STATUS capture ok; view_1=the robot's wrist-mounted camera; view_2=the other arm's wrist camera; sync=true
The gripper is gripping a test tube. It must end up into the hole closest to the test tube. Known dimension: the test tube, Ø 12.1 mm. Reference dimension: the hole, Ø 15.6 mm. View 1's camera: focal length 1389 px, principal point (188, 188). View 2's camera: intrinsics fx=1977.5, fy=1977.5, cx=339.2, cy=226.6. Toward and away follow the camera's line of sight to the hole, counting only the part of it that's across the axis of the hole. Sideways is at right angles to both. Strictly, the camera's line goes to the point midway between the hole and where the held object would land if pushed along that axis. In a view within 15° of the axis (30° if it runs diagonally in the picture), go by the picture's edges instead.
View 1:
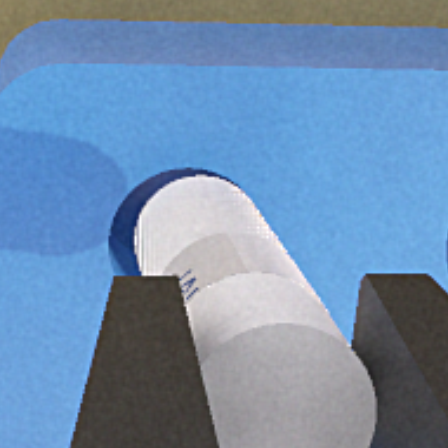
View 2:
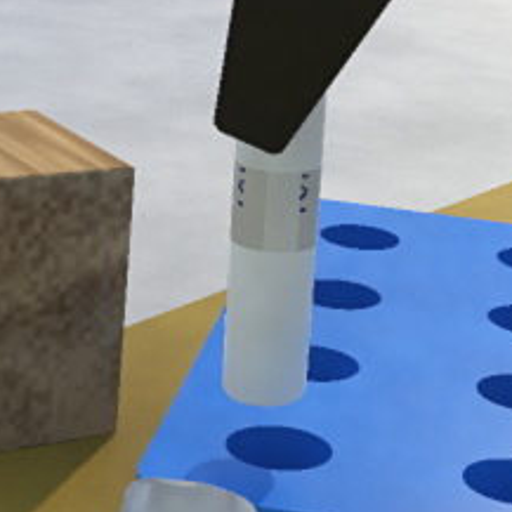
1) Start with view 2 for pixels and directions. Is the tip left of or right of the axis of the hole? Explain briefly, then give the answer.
Tip at (263, 391), hole at (279, 447)
Gap along the axis ≈ 8.2 mm
Pushed straight in, it lands at (258, 444)
Its miss has a component of 20.6 px left
Scale that way ≈ 6.92 px/mm
Offset = 20.6 / 6.92 = 3.0 mm
=> Left

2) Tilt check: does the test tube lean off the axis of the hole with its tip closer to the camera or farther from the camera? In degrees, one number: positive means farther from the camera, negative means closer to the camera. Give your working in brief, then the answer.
Tip at (263, 391)
30 mm back along its center line: (276, 191)
If it were straight, that would be at (282, 192)
The difference has a component of 0.3 px farther from the camera
At about 2.07 px/mm, that's 0.3 / 2.07 = 0.1 mm
Its tail end leans asin(0.1 / 30) = 0° that way
=> 0

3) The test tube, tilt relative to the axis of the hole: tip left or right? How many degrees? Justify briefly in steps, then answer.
Tip at (263, 391)
30 mm back along its center line: (276, 191)
If it were straight, that would be at (282, 192)
The difference has a component of 6.0 px left
At about 7.2 px/mm, that's 6.0 / 7.2 = 0.8 mm
Its tail end leans asin(0.8 / 30) = 2° that way, so its tip points right
=> 2 degrees right
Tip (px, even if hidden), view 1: (198, 236)
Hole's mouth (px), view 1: (186, 244)
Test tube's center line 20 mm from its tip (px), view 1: (225, 297)
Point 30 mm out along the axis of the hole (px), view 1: (224, 347)
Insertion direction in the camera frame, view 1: [-0.10, -0.23, 0.97]
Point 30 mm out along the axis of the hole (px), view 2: (298, 251)
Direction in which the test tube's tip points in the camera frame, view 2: [-0.07, 0.95, 0.30]
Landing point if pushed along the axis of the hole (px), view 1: (189, 214)

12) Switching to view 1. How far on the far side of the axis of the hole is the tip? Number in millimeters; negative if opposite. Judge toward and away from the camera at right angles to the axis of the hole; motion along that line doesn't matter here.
-2.7

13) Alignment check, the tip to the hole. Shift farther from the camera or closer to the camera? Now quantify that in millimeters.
2.7 mm farther
